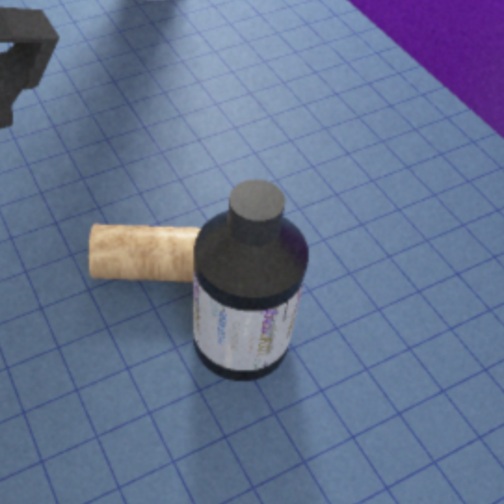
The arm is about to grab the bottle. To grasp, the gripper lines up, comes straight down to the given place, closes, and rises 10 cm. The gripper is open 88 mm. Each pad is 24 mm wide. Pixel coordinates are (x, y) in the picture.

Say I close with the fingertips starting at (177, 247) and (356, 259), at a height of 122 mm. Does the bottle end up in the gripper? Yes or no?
No
